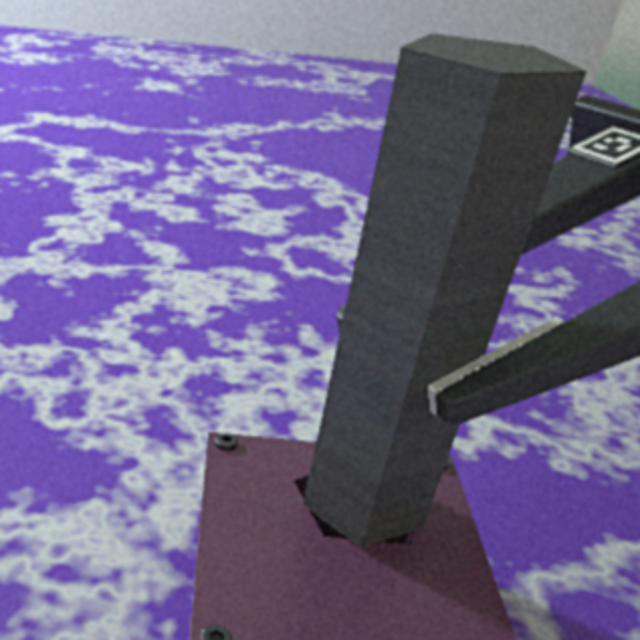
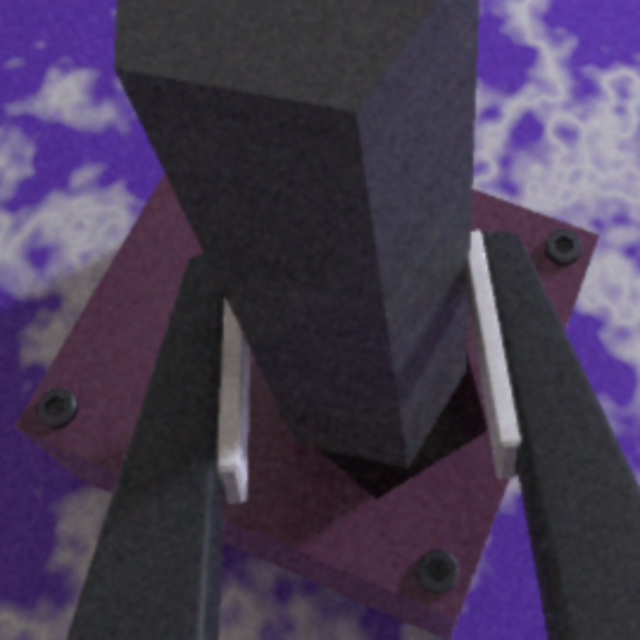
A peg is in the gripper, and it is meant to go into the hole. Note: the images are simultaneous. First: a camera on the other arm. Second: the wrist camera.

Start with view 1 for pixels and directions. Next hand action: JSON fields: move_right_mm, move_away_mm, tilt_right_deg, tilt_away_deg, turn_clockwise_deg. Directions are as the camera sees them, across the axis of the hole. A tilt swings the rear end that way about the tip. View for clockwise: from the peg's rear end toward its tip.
{"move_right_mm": -0.8, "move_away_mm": 2.8, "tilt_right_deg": -1, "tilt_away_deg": 2, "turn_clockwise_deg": 28}
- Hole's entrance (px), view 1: (360, 500)
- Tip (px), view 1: (362, 502)
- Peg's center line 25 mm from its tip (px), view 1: (383, 429)
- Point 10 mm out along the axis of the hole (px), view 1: (367, 472)
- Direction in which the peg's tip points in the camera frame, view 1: [-0.08, 0.79, 0.61]
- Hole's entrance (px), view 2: (386, 389)
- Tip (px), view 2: (371, 380)
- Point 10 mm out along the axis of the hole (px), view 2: (385, 371)
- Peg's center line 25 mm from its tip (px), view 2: (360, 328)
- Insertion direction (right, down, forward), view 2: [-0.01, 0.44, 0.90]
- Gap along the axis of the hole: 2 mm
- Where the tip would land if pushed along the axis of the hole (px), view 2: (371, 383)
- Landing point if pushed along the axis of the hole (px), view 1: (361, 507)
